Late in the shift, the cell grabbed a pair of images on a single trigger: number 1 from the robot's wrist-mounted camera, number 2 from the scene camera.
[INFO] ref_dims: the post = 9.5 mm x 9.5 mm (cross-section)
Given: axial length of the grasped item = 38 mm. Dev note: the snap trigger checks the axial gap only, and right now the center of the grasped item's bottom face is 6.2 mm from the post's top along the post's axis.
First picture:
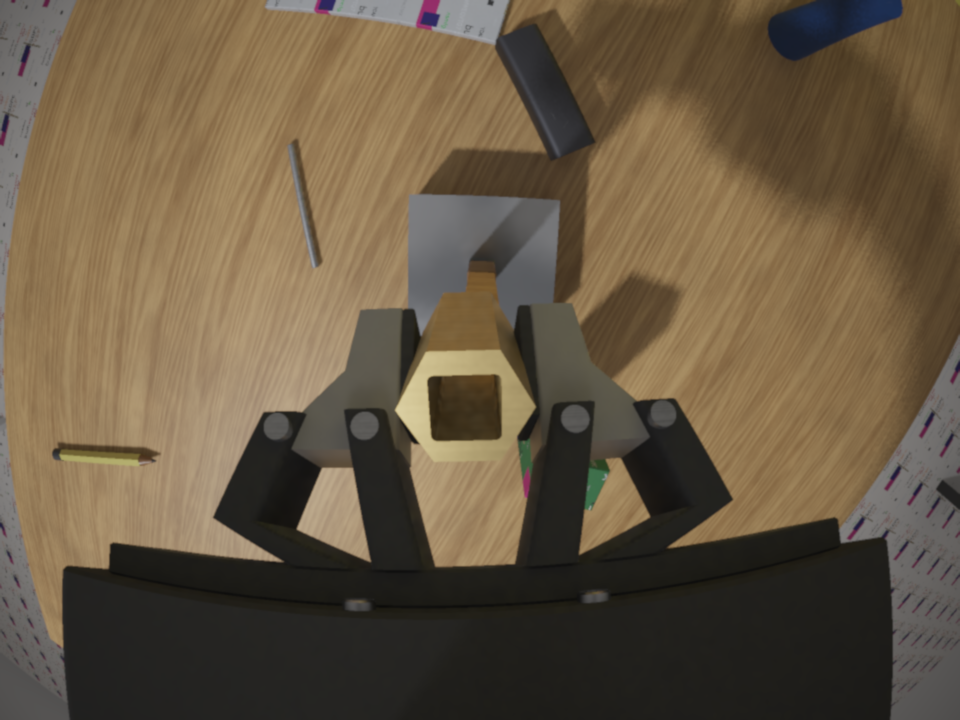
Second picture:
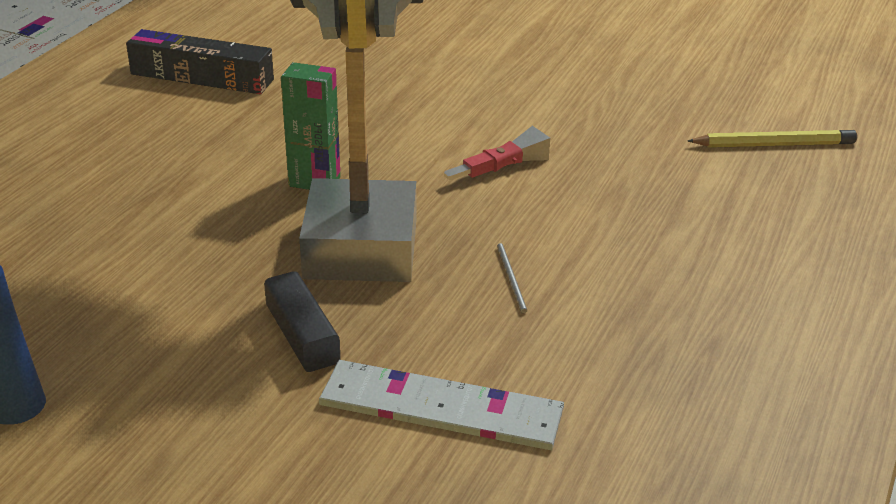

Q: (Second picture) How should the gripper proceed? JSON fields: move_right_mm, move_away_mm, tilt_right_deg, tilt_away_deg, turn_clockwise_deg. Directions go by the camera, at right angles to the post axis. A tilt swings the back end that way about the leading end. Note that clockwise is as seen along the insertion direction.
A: {"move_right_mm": -2.2, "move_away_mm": 4.7, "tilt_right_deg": 1, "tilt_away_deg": 0, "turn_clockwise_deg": 3}
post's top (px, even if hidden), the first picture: (480, 342)
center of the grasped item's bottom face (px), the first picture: (468, 330)
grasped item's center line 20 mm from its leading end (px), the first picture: (467, 363)
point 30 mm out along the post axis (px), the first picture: (479, 396)
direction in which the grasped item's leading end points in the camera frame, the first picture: [-0.01, -0.33, 0.94]
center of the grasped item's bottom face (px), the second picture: (358, 41)
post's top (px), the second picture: (354, 48)
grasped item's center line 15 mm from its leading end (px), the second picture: (357, 16)
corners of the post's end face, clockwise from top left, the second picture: (346, 44), (364, 44), (362, 52), (345, 52)
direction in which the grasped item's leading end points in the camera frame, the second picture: [0.00, 0.81, 0.58]
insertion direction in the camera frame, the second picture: [-0.02, 0.81, 0.58]
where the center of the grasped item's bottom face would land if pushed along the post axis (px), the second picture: (358, 52)
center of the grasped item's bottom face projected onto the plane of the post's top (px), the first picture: (469, 322)

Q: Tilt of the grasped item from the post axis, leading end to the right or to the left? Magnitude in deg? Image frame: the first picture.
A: 1 degree left
